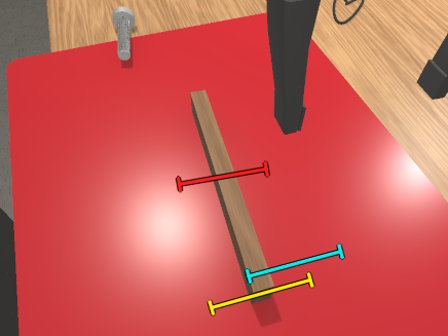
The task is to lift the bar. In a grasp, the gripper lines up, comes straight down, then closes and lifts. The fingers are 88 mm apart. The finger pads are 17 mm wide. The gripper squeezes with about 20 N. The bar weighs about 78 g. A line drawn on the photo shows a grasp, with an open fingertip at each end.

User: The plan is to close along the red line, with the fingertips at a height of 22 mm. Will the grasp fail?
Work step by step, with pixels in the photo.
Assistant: Open fingertips: (179, 184) and (266, 169)
Way in: clear.
The fingers overlap it by 9 mm from their tips.
Width at the pads: 18 mm
Once gripped, the pads press on it head-on.
Weight: about 78 g
Center of mass: (224, 181), 1 mm horizontally from the middle of where it's gripped
The pads can hold that.
Answer: No
